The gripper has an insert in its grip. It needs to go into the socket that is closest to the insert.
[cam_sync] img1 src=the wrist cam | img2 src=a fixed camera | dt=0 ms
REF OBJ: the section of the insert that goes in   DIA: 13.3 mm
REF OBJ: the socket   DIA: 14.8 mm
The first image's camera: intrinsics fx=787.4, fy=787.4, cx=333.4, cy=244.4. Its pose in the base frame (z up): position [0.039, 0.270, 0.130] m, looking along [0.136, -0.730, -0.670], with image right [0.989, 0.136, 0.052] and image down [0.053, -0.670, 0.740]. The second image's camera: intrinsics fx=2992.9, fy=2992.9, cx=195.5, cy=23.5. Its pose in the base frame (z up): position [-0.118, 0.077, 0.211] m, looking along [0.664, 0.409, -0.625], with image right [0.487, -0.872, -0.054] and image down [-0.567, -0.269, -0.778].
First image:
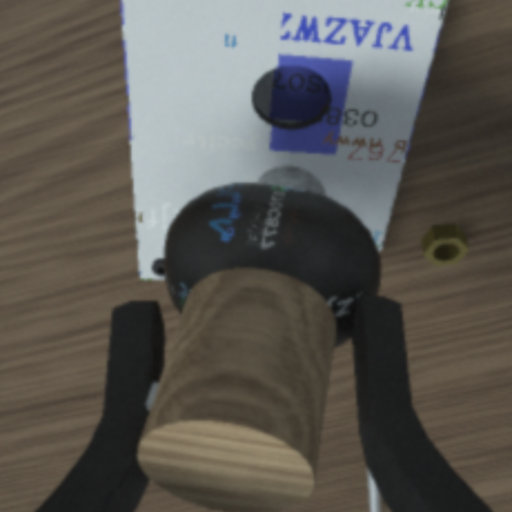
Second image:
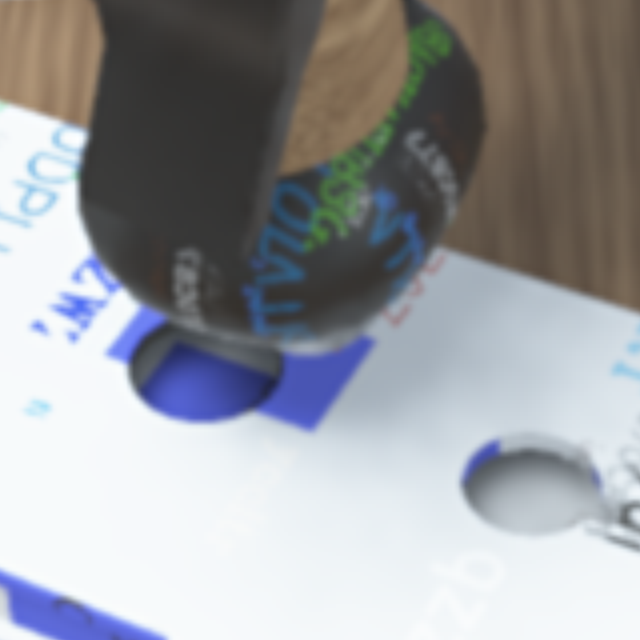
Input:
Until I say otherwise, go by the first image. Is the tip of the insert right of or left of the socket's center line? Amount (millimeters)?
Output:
left, 1 mm
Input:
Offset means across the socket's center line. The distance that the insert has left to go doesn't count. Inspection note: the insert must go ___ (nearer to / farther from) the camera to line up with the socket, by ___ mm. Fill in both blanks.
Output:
Nearer to, 11 mm
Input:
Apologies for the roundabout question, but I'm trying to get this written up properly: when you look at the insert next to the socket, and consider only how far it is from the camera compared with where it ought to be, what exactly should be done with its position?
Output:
Move it closer to the camera
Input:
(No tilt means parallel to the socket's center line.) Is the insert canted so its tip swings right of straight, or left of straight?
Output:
Right
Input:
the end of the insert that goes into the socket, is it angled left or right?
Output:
right
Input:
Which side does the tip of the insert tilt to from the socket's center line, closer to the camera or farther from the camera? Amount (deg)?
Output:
farther, 3°
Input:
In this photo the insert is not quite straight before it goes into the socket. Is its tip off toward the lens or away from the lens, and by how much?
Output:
Away from the lens, 3°
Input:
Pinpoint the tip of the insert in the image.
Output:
[290, 192]
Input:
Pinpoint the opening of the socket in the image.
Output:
[291, 98]
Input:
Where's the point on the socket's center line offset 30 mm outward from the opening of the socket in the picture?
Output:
[294, 215]
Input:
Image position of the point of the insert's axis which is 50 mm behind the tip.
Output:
[236, 426]
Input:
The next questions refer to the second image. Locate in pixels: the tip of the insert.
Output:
[314, 297]
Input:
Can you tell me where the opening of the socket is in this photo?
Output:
[205, 366]
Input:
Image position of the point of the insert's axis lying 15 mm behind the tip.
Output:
[290, 189]
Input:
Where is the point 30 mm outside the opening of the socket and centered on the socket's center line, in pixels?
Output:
[187, 121]
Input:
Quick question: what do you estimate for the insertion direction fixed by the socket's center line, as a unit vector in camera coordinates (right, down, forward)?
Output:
[0.05, 0.78, 0.63]
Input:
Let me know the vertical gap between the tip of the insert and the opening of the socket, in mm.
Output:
13 mm
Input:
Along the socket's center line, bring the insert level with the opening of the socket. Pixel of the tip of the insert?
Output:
[318, 400]
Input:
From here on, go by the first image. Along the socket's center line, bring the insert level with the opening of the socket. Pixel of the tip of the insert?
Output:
[289, 146]
